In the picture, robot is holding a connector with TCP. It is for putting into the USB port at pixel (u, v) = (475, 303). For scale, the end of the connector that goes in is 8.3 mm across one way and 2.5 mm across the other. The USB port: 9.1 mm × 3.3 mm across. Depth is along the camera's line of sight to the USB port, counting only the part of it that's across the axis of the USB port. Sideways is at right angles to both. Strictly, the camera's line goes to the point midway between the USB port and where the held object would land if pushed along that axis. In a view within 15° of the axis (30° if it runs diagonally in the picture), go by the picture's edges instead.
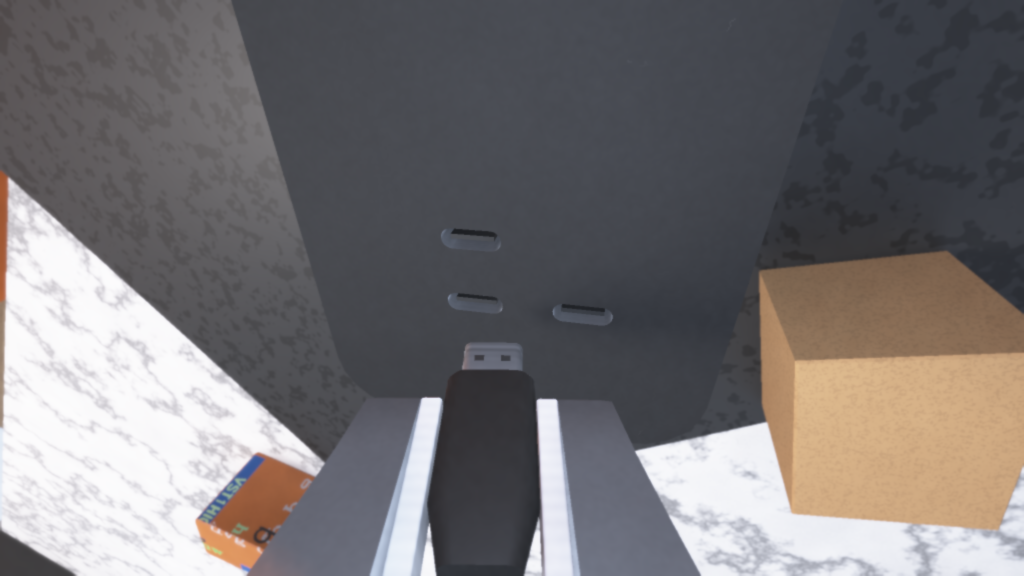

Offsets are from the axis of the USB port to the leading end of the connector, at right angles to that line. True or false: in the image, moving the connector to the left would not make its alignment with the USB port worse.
True
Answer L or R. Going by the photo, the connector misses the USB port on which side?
R
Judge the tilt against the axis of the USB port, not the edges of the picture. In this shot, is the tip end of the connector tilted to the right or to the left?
It's tilted to the left.
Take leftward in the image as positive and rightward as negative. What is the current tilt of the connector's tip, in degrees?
11°
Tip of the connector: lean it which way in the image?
Right
